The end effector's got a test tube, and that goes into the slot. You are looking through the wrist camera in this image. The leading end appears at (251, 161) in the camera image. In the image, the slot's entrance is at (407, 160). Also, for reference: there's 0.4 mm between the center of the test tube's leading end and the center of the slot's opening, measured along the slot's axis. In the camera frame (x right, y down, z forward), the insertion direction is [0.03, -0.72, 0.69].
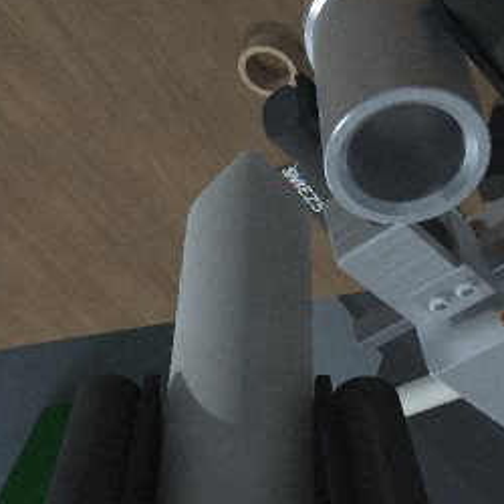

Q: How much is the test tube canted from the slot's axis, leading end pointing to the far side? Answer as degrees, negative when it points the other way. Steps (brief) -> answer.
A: If it were straight, the test tube would be seen about 35° from end-on
It's seen about 36° from end-on
Its rear end leans 36 - 35 = 1° to the far side, so its leading end points to the near side
Answer: -1
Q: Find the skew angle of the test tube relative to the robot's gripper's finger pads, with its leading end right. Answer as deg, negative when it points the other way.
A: 2
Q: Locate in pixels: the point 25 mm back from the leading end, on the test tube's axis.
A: (247, 248)
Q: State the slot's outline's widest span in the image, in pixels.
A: 122 px
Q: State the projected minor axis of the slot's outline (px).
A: 96 px
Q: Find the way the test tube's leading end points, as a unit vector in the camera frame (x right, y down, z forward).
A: [0.06, -0.73, 0.68]
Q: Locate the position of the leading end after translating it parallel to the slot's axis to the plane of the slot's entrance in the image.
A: (251, 160)
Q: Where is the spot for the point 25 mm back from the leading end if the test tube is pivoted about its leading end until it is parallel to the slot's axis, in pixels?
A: (252, 247)
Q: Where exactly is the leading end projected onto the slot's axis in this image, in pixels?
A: (407, 162)
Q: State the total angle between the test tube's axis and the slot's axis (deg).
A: 2 degrees
